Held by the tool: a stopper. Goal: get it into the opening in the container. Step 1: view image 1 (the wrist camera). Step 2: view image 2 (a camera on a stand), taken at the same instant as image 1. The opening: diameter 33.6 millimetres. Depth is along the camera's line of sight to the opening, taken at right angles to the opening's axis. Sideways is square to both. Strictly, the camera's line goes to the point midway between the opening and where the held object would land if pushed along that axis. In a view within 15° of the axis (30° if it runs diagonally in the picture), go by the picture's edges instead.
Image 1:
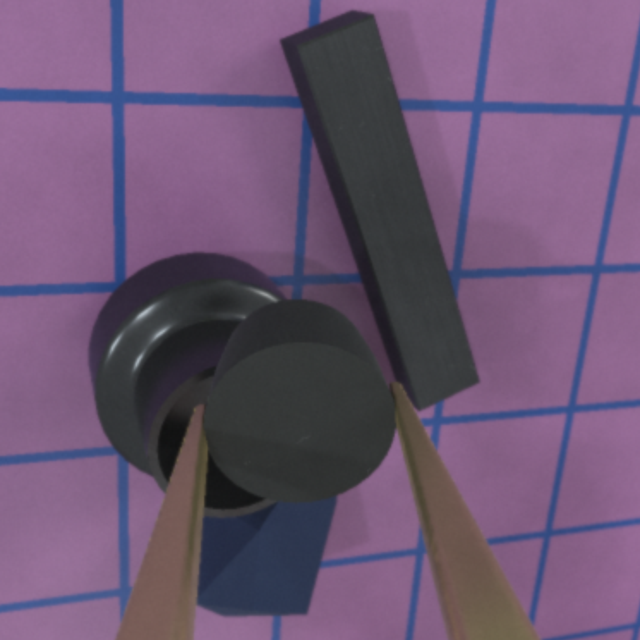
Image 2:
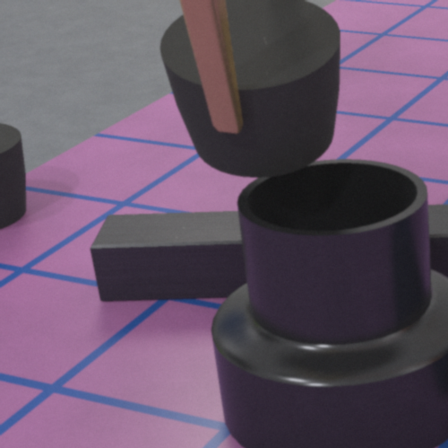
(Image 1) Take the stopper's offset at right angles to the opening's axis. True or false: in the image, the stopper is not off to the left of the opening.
True
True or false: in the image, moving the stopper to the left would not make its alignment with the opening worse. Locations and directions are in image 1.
True
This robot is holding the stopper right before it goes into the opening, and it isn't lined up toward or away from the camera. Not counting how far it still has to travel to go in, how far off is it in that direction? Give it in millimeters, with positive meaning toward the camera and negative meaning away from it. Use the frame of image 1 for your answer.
+13.3 mm
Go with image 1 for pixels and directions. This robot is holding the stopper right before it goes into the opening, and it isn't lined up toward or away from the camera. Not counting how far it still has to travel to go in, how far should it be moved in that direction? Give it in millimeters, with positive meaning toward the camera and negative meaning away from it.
-13.3 mm
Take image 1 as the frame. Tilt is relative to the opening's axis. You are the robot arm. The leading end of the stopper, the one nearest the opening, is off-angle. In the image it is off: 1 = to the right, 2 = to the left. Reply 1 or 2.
1
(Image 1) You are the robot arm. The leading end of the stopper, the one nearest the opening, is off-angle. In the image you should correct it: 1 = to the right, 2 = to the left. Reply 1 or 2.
2
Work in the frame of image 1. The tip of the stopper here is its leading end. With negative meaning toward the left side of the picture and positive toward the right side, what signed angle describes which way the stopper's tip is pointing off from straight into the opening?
+15°
